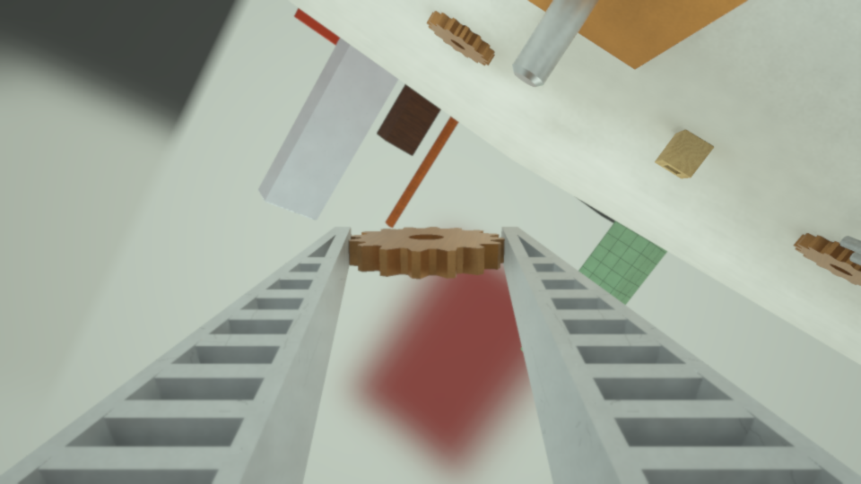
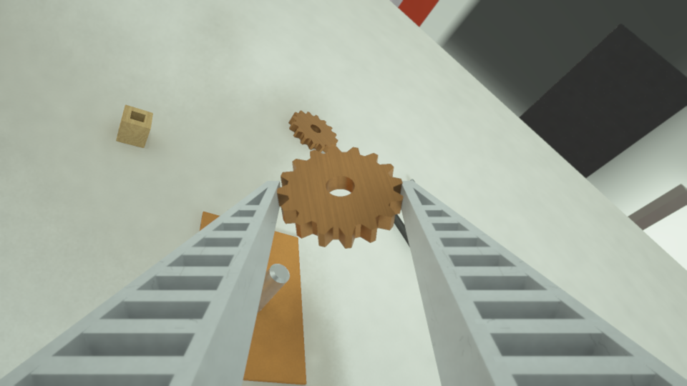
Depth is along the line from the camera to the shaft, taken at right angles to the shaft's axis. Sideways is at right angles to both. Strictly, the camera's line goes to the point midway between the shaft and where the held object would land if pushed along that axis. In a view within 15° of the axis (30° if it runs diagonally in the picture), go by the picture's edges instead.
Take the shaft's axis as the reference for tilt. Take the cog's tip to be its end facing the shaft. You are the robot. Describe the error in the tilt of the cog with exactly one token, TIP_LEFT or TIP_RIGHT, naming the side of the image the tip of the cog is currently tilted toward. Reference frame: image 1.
TIP_LEFT
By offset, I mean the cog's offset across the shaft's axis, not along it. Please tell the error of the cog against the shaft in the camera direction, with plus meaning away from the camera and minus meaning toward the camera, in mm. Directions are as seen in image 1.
+0.9 mm
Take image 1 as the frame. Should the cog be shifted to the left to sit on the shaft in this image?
Yes
